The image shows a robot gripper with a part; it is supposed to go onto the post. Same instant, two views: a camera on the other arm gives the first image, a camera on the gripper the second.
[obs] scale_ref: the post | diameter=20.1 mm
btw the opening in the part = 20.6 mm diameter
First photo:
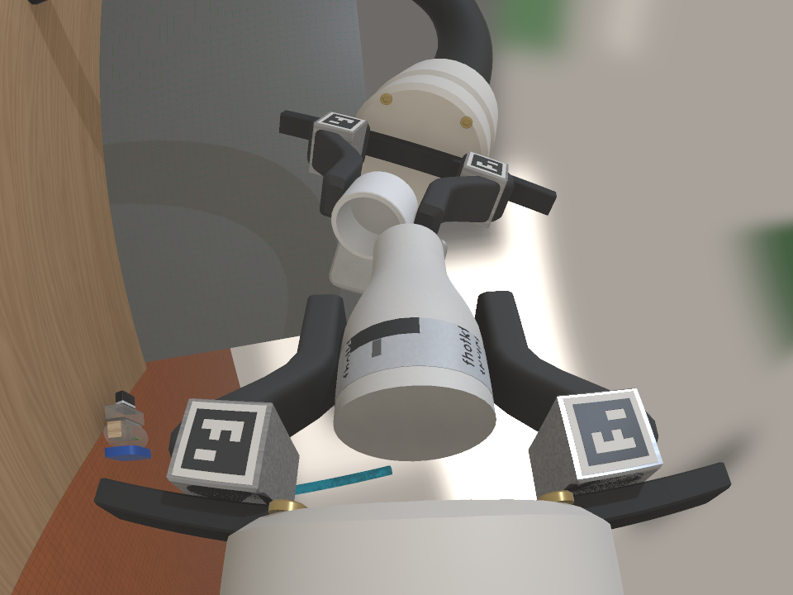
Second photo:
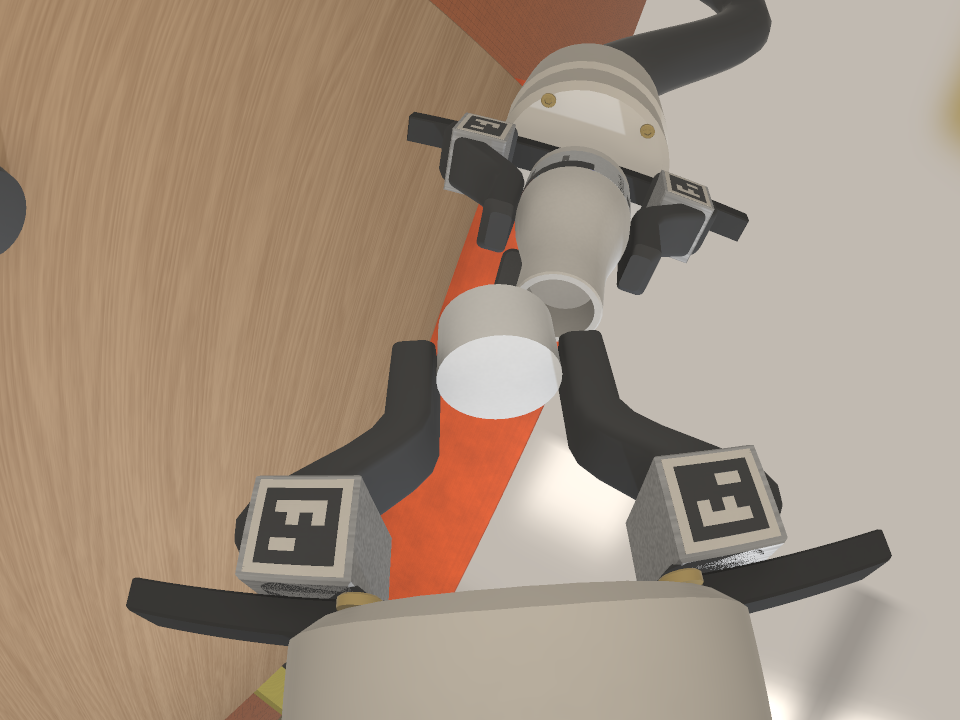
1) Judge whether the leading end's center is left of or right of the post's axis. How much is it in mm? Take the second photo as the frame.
Left, 12 mm
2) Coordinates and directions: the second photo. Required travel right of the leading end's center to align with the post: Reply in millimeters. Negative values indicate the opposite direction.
12
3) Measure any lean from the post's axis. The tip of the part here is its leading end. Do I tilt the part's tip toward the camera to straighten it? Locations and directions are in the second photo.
Yes.
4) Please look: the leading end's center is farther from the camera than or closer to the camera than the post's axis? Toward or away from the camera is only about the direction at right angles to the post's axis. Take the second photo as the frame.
Farther
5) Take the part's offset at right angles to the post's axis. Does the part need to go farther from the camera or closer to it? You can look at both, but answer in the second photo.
Closer to the camera, by 3 mm.
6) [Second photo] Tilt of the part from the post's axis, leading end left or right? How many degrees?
Left, 15 deg
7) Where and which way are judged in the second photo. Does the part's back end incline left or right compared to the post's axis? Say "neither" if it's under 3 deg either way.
Right
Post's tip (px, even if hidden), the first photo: (408, 251)
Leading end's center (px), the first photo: (368, 227)
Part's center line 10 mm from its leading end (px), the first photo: (377, 212)
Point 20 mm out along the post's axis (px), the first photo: (406, 214)
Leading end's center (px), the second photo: (495, 328)
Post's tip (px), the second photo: (557, 309)
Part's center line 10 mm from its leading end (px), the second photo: (498, 362)
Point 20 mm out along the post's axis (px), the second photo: (543, 376)
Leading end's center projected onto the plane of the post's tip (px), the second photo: (502, 305)
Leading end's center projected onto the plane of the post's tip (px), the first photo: (366, 243)
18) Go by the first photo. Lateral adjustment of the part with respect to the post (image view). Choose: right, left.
Right
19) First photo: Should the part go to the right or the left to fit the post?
It should go to the right.
